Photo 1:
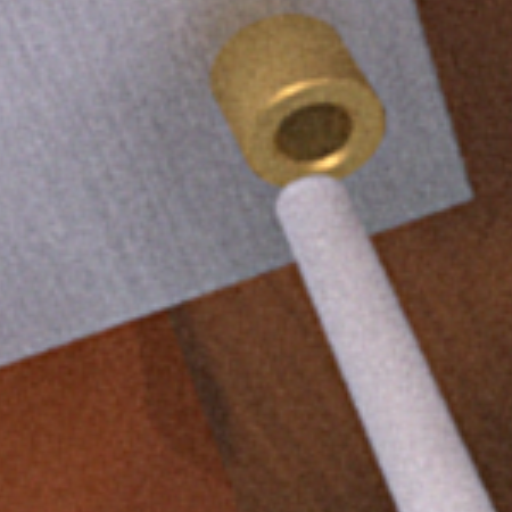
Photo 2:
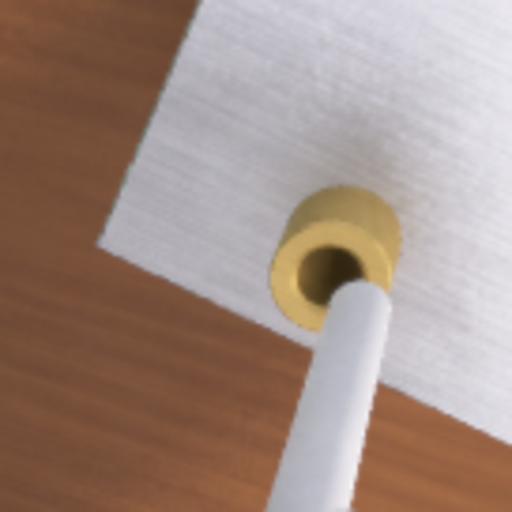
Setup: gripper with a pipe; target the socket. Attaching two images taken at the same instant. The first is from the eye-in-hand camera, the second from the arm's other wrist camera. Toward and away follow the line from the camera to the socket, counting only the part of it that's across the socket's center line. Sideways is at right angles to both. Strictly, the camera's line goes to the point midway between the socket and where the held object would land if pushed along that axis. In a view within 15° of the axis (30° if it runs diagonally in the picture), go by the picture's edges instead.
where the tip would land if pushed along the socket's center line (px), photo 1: (270, 125)
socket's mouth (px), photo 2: (328, 279)
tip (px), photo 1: (311, 202)
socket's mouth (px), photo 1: (316, 137)
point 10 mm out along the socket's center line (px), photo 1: (352, 200)
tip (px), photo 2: (359, 309)
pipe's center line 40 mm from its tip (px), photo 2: (316, 476)
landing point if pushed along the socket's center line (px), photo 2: (372, 266)
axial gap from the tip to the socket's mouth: 12.1 mm
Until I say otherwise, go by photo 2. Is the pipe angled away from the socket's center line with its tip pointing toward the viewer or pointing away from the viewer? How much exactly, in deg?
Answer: away, 3°
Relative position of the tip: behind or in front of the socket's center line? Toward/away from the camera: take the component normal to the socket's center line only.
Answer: in front
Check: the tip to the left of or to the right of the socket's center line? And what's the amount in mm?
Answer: right, 4.5 mm
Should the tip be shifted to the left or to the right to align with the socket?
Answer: left
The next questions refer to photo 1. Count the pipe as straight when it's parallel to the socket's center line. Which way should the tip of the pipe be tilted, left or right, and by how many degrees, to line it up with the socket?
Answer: Left, 4 degrees
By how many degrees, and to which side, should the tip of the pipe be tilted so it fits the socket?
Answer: 4° to the left
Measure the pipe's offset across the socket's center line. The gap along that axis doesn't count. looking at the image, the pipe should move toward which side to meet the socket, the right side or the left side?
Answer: the right side
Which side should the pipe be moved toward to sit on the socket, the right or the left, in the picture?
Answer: right
